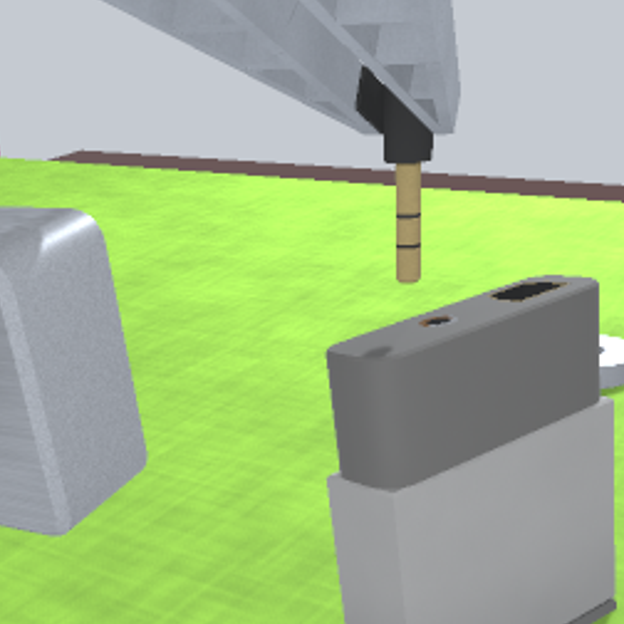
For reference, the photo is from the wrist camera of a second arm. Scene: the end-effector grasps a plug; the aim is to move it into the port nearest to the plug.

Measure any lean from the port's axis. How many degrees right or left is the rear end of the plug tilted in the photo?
5° right.

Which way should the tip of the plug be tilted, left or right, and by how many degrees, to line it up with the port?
Right, 5 degrees

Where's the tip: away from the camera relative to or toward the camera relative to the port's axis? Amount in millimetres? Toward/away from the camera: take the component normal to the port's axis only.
Can't tell exactly from this view: somewhere between 13 mm toward and 1 mm toward. I'd look again from closer, or from another side.

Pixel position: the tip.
[408, 281]

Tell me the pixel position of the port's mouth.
[438, 321]

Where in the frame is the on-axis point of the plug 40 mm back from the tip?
[408, 116]

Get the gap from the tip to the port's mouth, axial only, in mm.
13 mm

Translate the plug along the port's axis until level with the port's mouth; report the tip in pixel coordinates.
[412, 331]
